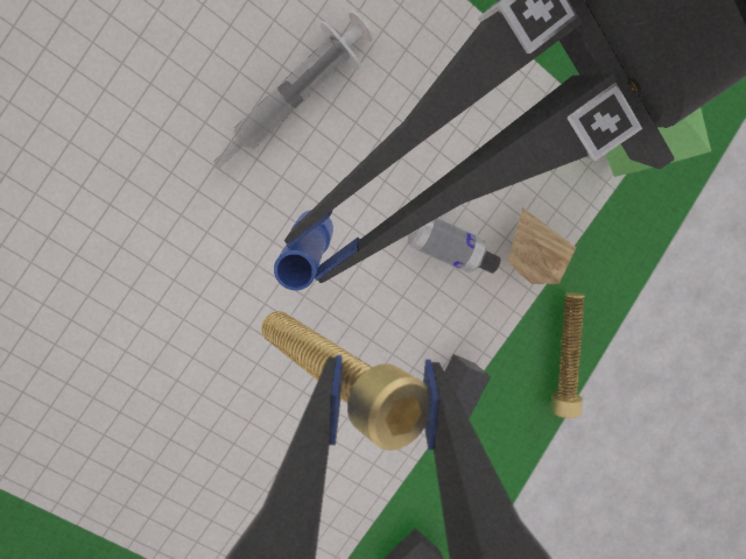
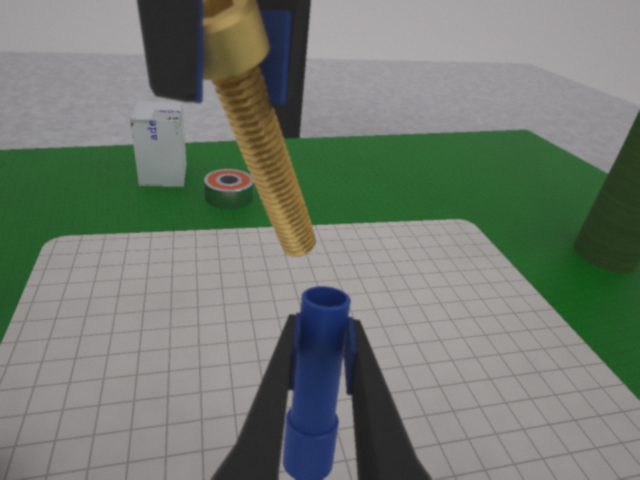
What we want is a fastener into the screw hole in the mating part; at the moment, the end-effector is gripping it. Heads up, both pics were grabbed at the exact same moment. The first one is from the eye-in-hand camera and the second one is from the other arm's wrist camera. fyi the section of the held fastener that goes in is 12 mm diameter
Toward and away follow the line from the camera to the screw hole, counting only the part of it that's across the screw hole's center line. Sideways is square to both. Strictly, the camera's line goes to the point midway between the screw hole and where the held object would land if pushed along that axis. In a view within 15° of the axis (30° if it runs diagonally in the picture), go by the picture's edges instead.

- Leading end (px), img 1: (275, 326)
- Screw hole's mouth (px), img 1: (294, 271)
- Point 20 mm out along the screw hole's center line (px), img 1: (285, 289)
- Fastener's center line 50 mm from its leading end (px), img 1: (346, 376)
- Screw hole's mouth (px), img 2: (326, 296)
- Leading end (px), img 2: (299, 244)
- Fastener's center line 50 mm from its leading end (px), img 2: (252, 117)
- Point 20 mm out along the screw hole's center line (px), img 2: (333, 236)
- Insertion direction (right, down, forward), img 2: [-0.09, 0.93, 0.36]
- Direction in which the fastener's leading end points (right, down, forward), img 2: [0.21, 0.63, 0.75]
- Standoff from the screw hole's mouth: 10.7 mm
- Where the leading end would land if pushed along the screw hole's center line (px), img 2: (297, 273)
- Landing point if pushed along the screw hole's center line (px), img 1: (280, 314)
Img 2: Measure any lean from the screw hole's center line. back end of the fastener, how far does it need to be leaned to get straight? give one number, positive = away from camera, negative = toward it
+30°
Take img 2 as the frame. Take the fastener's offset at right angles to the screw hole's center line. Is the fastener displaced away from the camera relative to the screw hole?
Yes
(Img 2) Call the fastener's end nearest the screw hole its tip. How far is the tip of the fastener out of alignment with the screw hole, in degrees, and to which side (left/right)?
16 degrees, right
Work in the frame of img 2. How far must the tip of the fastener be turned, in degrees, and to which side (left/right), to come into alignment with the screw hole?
16 degrees, left
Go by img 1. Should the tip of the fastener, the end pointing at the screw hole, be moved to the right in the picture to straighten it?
Yes
